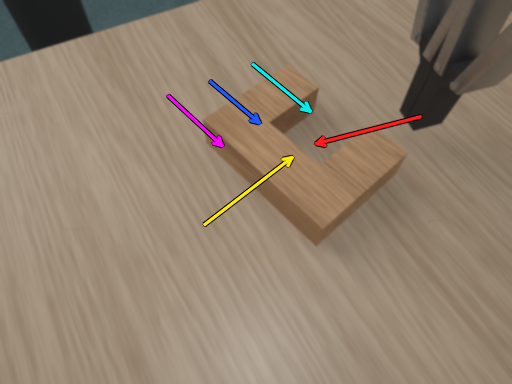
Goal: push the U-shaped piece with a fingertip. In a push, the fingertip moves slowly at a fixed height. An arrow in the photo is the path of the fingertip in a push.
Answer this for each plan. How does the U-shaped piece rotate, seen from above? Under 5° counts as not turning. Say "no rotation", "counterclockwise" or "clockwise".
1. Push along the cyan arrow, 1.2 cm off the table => clockwise
